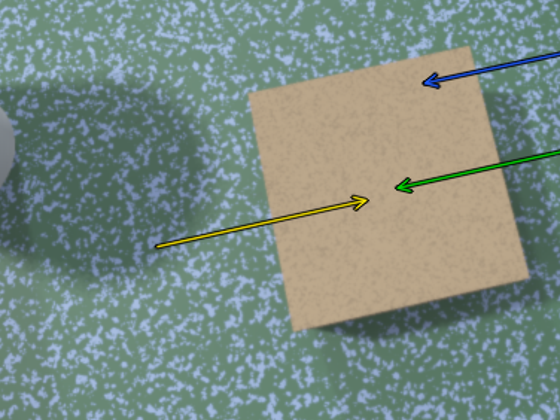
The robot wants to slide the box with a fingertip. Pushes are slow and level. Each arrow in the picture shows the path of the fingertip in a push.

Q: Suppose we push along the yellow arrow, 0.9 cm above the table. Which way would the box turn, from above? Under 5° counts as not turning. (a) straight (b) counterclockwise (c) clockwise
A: a
